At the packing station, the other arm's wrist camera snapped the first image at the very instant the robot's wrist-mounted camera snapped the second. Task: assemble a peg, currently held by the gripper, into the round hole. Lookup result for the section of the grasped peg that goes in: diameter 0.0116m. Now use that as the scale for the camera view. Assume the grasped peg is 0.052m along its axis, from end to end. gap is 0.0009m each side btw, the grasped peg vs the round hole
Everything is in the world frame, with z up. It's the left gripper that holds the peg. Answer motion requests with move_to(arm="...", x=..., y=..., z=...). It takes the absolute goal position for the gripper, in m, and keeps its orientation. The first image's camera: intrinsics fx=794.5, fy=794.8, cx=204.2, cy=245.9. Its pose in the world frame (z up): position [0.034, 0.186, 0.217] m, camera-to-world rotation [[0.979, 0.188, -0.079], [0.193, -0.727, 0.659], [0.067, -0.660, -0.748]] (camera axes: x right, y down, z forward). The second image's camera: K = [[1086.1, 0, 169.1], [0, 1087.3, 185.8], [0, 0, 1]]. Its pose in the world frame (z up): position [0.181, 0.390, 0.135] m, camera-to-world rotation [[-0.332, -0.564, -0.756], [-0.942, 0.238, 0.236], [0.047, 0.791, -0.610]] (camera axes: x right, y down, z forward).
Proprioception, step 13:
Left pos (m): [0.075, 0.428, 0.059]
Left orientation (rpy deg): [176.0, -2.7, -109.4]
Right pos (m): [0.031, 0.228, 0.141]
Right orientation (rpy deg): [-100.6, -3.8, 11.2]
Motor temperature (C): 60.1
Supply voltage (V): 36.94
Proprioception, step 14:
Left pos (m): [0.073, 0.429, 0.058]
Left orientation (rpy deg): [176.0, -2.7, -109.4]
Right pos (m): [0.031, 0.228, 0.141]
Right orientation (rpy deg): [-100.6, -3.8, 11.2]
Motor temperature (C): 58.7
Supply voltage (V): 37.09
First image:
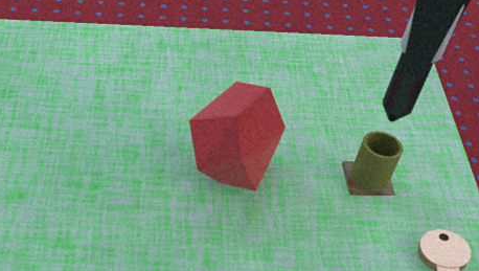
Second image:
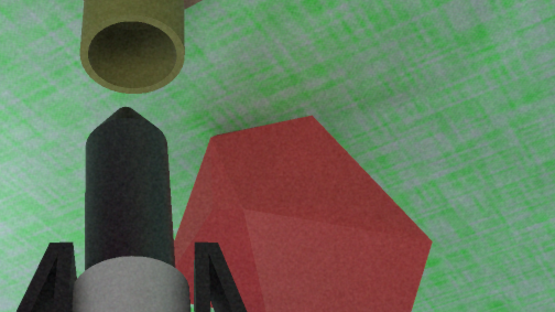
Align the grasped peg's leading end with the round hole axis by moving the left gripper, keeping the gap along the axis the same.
move_to(arm="left", x=0.074, y=0.428, z=0.058)
